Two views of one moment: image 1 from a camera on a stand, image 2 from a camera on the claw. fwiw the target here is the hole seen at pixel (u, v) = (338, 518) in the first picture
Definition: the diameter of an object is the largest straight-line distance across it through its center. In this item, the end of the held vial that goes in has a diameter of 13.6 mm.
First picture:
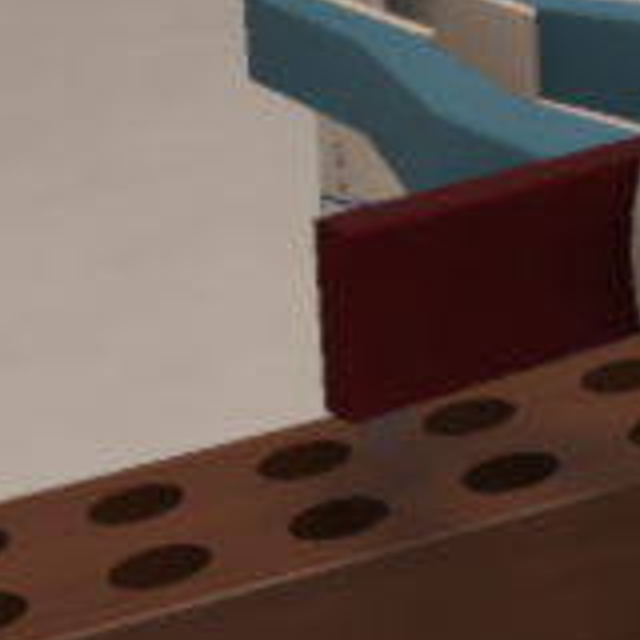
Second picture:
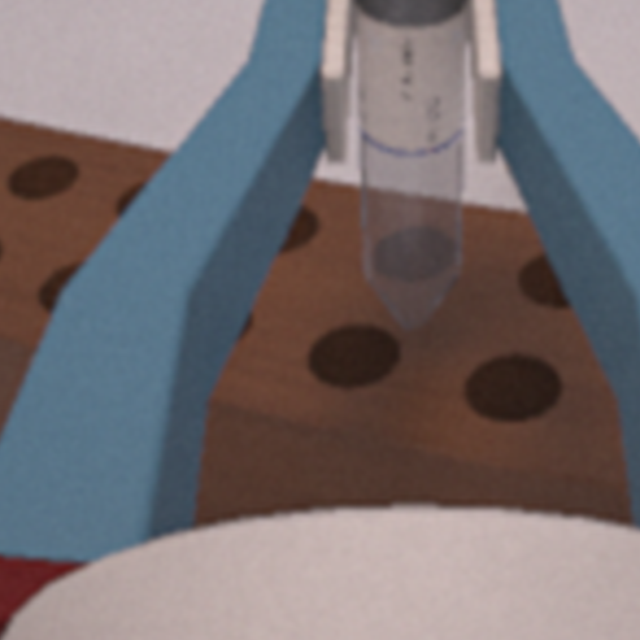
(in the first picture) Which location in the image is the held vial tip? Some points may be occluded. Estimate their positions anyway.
(384, 455)
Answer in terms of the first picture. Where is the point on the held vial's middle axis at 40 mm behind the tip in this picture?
(370, 186)
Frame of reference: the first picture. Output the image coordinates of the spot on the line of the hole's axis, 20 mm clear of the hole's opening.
(309, 386)
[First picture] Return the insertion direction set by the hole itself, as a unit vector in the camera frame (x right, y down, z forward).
[0.14, 0.93, 0.34]
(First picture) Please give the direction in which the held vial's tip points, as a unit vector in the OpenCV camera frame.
[-0.01, 0.93, 0.36]
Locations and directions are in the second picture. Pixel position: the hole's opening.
(353, 355)
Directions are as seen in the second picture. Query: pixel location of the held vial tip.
(412, 321)
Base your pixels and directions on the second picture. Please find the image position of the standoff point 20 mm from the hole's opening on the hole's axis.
(336, 255)
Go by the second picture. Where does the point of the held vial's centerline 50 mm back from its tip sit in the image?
(411, 55)
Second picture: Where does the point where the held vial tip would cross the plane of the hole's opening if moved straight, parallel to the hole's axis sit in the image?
(416, 350)
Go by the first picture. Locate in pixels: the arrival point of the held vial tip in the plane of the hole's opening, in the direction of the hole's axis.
(392, 493)
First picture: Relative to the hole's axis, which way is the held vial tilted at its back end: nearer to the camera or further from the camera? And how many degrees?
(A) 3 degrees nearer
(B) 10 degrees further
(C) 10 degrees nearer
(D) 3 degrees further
A
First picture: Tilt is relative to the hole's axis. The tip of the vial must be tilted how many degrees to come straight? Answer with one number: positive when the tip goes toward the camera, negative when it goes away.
+3°
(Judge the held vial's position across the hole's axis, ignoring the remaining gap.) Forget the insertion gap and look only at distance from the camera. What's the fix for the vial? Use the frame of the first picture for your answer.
Move it toward the camera.
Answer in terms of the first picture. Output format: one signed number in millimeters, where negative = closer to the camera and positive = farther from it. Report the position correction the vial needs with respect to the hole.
-4.8
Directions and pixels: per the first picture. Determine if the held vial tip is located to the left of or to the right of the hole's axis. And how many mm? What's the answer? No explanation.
right, 8.0 mm
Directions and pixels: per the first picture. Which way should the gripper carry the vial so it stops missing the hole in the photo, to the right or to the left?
It should carry it to the left.
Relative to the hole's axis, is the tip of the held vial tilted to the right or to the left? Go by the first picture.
left
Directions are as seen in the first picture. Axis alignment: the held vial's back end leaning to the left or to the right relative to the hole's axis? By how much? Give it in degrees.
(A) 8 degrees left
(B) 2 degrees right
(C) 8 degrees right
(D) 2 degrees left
C
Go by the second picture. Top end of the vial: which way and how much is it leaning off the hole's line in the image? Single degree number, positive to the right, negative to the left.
5°
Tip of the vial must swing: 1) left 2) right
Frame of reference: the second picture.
2
